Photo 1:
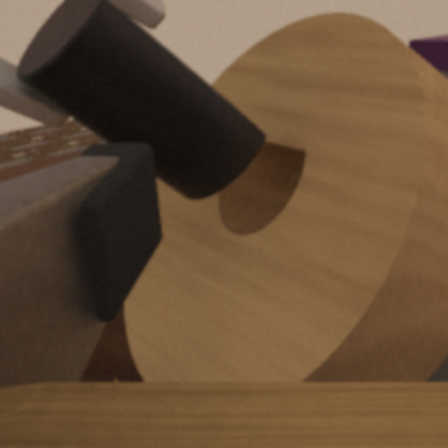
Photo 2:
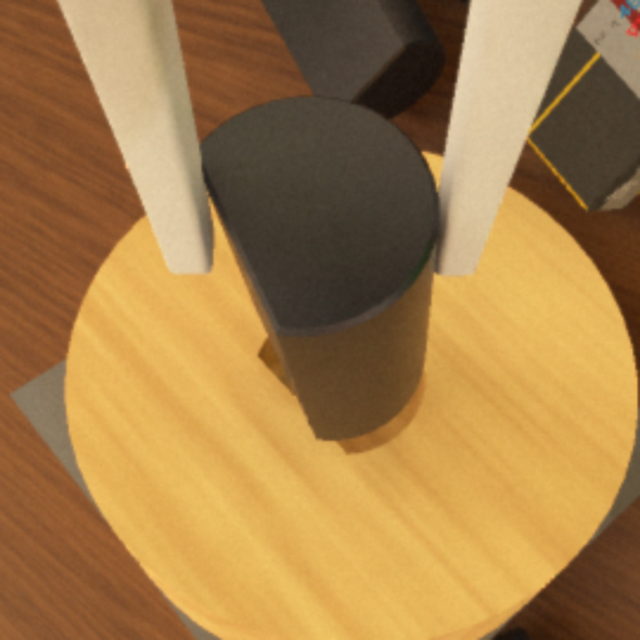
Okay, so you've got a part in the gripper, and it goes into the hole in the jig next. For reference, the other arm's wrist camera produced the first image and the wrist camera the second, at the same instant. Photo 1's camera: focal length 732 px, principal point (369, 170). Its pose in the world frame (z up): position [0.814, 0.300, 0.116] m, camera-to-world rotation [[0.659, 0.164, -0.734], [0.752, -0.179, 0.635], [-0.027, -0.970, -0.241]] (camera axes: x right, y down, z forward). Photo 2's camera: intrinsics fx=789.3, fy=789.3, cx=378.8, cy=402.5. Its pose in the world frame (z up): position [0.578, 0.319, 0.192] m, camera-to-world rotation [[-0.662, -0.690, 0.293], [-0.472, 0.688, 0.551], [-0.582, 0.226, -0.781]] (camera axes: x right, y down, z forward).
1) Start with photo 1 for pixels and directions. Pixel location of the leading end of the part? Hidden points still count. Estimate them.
(226, 147)
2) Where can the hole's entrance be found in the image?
(260, 176)
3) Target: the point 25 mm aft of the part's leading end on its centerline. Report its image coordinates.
(157, 92)
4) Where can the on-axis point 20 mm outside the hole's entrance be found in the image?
(206, 147)
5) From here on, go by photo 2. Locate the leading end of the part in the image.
(333, 352)
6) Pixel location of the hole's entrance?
(340, 375)
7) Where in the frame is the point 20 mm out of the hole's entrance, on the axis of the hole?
(342, 325)
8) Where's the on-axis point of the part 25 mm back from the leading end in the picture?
(322, 299)
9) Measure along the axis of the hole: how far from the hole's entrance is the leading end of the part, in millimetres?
13.8 mm
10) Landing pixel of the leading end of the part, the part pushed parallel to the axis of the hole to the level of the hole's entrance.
(332, 385)
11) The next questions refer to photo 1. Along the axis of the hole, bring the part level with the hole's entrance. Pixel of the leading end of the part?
(262, 166)
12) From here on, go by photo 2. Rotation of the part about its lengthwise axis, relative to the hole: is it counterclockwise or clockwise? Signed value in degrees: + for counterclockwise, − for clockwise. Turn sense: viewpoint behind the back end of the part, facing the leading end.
-16.1
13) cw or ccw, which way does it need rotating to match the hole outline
ccw
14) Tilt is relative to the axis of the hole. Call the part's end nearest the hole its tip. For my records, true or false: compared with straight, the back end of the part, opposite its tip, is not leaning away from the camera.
True
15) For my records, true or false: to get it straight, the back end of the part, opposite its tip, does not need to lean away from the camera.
False
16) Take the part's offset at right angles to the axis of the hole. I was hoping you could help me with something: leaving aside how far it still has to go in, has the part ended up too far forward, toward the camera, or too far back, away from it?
forward
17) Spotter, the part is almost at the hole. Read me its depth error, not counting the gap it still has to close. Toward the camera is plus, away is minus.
+2.5 mm
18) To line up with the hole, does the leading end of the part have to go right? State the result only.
Yes
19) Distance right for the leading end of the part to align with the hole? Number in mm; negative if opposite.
+1.5
